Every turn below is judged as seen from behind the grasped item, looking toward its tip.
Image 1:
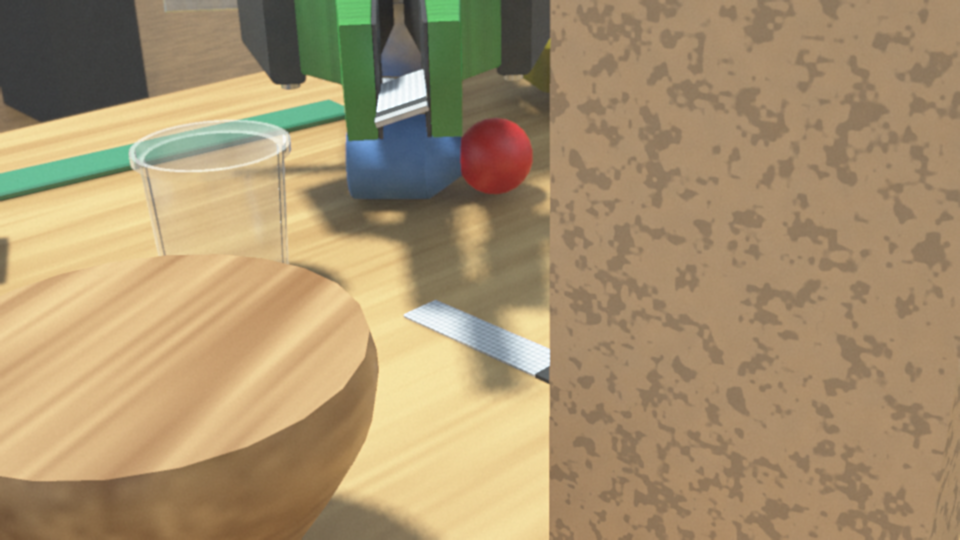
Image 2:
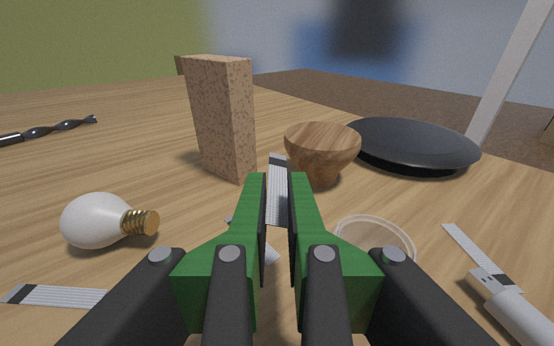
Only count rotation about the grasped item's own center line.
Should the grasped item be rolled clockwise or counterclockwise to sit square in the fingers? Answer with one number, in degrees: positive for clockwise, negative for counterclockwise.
-16
